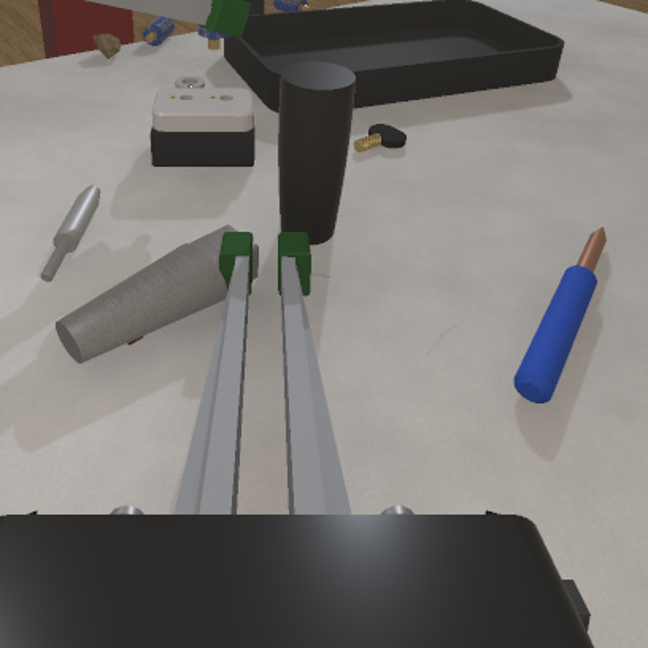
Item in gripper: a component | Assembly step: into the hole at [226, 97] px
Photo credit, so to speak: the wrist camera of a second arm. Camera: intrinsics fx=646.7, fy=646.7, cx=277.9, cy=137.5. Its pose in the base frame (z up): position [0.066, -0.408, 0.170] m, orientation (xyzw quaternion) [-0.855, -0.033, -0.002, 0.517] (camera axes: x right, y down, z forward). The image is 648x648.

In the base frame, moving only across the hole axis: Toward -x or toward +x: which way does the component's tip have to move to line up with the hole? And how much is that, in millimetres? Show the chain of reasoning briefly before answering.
Move to the right ≈ 5.2 mm, along [0.99, 0.14, 0.00]
Move away from the viewer ≈ -6.5 mm, along [-0.14, 0.99, 0.00]
x: 5.2 × 0.99 + -6.5 × -0.14 = 6.1 mm
So: +x, 6.1 mm

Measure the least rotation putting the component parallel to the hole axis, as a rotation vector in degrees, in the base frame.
[-2, -1, 0]

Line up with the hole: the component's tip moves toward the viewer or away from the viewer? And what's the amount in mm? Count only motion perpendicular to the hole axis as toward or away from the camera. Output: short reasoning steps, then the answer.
Lower end at (213,48), hole at (226,97)
Gap along the axis ≈ 20.2 mm
Pushed straight in, it lands at (214,91)
Its miss has a component of 6.0 px away from the viewer
Scale that way ≈ 0.94 px/mm
Offset = 6.0 / 0.94 = 6.4 mm
So: toward, 6.4 mm

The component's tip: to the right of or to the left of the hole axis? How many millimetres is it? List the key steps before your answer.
Lower end at (213,48), hole at (226,97)
Gap along the axis ≈ 20.2 mm
Pushed straight in, it lands at (214,91)
Its miss has a component of 12.1 px to the left
Scale that way ≈ 2.31 px/mm
Offset = 12.1 / 2.31 = 5.2 mm
So: left, 5.2 mm

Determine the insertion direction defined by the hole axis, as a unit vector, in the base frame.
[0.00, 0.00, -1.00]

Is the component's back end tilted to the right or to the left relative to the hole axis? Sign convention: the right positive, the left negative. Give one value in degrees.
1

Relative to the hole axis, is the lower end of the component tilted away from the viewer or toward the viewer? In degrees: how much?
Can't tell exactly from this view: probably between 14° toward and 22° away. A closer look or another angle would help.
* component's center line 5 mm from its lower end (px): (213,36)
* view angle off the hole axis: 66°
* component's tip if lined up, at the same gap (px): (226,53)
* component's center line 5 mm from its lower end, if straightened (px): (213,36)
